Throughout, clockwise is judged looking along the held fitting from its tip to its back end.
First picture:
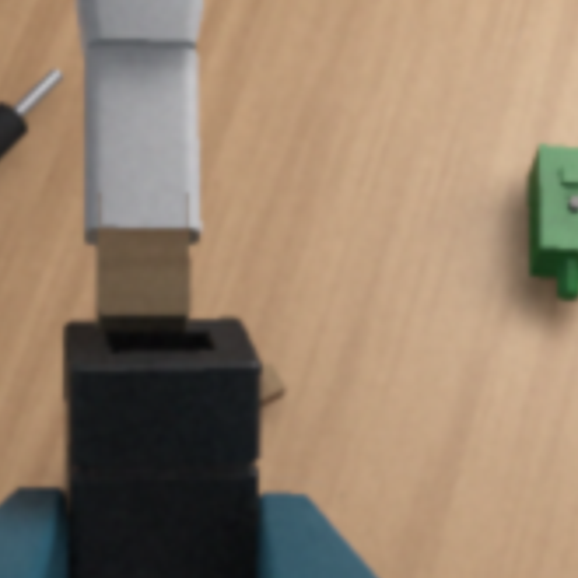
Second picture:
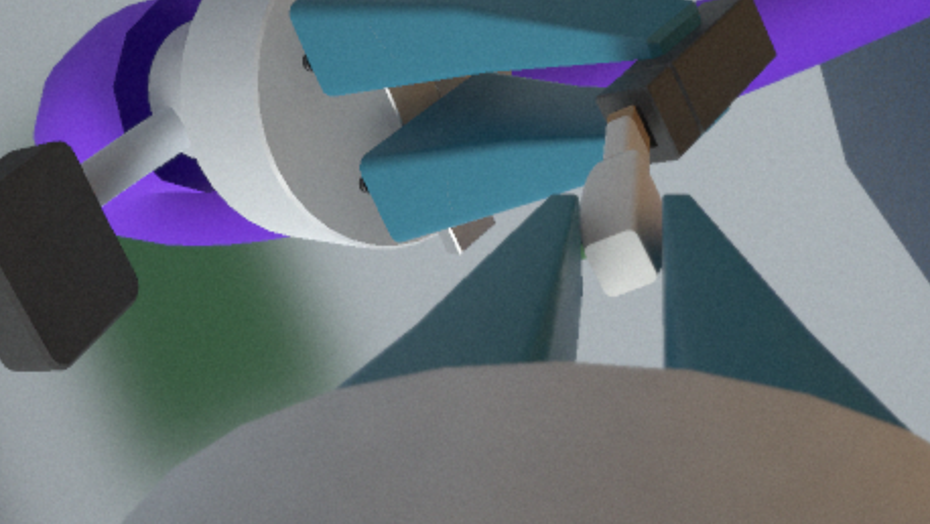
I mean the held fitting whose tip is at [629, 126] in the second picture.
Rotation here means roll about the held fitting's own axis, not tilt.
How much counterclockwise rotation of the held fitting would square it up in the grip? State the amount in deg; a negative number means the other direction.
23
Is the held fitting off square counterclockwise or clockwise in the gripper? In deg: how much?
23 degrees clockwise
